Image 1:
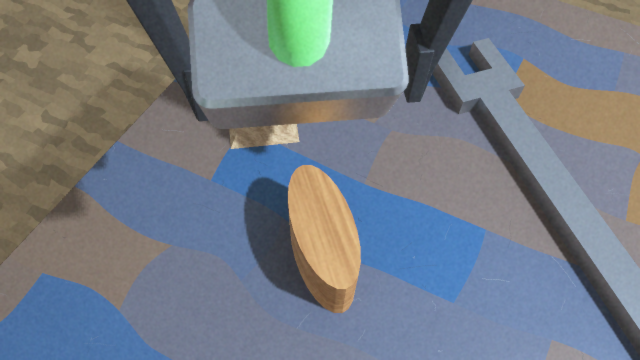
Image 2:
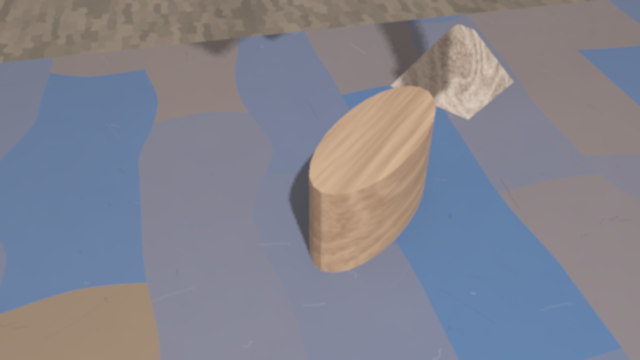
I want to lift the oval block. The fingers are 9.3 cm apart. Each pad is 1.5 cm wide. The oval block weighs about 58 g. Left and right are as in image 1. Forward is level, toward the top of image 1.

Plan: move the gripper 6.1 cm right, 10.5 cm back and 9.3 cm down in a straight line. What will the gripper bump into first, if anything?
Nothing
